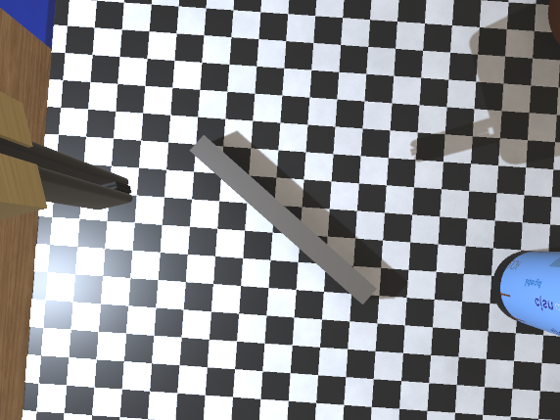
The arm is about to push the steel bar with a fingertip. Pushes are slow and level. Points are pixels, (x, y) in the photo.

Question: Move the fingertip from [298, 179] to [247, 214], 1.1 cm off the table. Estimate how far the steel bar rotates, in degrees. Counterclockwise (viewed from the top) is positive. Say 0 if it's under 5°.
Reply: 21
